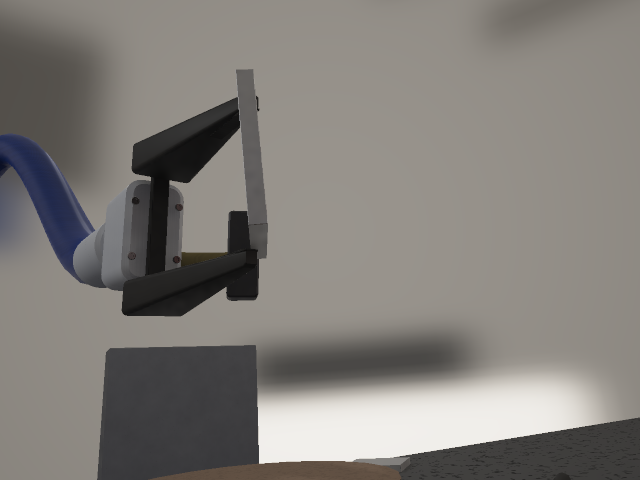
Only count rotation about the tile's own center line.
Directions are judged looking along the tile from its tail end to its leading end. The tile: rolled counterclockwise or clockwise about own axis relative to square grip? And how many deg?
clockwise, 5°

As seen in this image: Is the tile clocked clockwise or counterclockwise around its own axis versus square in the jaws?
counterclockwise

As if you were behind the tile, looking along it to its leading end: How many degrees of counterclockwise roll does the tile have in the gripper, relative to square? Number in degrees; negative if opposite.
-5
